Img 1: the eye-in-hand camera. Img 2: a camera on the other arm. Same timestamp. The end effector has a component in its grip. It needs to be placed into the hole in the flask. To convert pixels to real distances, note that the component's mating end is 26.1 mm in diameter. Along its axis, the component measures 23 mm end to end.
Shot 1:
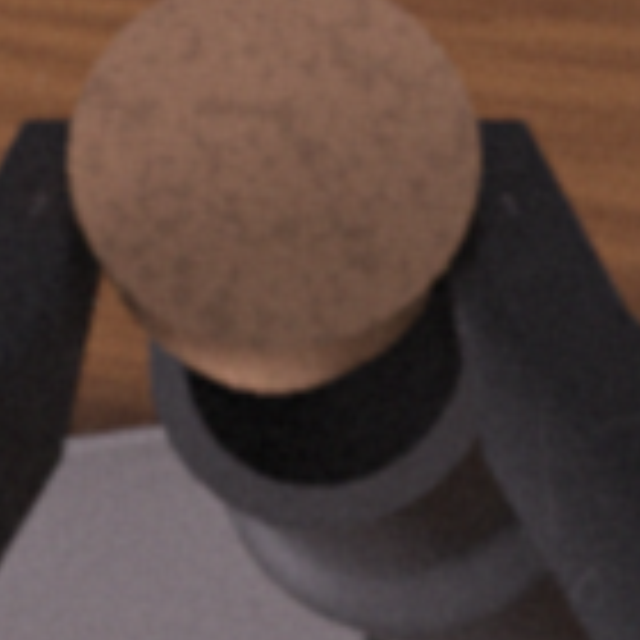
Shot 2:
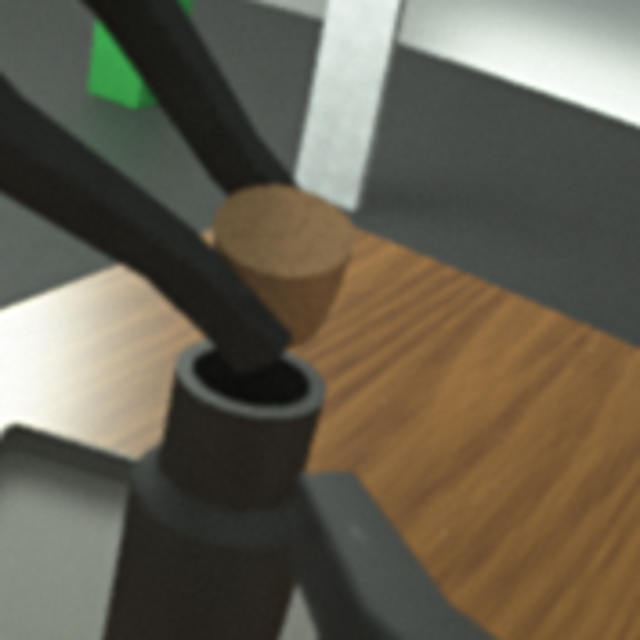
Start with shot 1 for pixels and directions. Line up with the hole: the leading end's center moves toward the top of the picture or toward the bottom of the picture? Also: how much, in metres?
0.002 m down

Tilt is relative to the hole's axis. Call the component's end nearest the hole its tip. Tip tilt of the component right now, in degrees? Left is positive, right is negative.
+18.2°

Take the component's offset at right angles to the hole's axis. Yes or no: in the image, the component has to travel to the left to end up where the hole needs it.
Yes

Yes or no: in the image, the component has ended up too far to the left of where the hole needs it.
No
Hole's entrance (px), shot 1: (321, 332)
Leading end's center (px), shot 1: (274, 258)
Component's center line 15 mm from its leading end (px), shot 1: (274, 189)
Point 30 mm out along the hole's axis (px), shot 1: (202, 221)
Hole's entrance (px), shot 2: (251, 375)
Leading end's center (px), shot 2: (272, 314)
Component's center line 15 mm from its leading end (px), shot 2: (279, 259)
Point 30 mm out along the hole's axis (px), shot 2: (278, 249)
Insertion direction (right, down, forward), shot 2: [-0.11, 0.87, 0.48]
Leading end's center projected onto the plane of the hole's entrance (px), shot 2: (257, 379)
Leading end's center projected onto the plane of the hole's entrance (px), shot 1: (330, 314)

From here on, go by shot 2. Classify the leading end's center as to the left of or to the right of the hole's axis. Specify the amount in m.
0.001 m right
